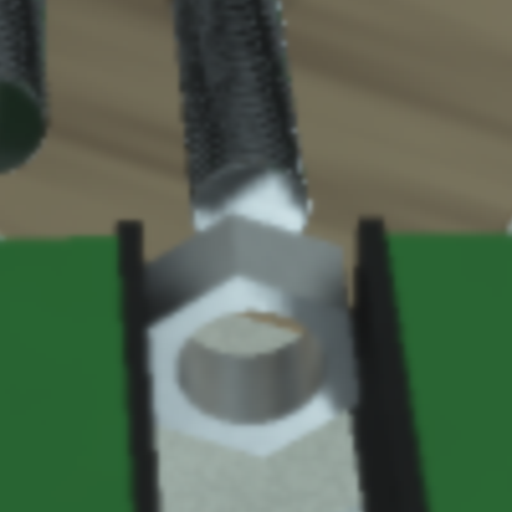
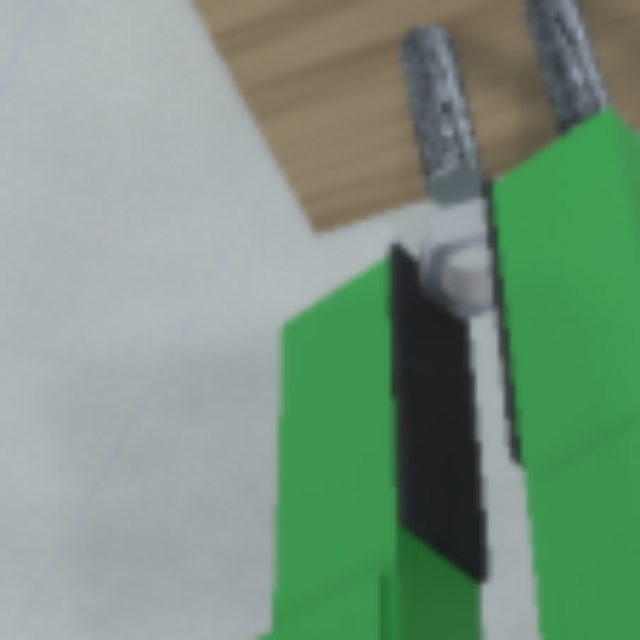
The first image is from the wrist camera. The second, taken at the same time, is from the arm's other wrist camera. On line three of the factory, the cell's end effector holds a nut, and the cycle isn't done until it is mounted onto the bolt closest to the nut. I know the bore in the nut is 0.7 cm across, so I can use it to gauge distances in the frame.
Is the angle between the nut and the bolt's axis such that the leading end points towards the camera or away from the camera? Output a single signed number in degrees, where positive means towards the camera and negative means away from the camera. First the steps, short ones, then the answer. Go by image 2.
Leading end at (473, 240)
10 mm back along its center line: (482, 311)
If it were straight, that would be at (489, 318)
The difference has a component of 7.8 px towards the camera
At about 7.4 px/mm, that's 7.8 / 7.4 = 1.1 mm
Its tail end leans asin(1.1 / 10) = 6° that way, so its leading end points away from the camera
Answer: -6
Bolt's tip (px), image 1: (250, 214)
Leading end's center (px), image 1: (245, 299)
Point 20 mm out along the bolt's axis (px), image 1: (277, 446)
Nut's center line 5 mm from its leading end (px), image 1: (250, 367)
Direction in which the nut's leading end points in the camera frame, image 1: [0.05, -0.59, 0.81]
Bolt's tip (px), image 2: (456, 188)
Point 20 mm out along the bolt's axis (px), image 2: (488, 341)
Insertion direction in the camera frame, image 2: [-0.07, -0.66, 0.74]
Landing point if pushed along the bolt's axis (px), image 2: (461, 184)
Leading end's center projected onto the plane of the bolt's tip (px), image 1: (236, 215)

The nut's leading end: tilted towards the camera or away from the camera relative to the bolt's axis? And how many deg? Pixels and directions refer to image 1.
6° towards

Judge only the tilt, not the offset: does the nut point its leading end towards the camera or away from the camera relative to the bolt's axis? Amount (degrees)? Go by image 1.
6° towards
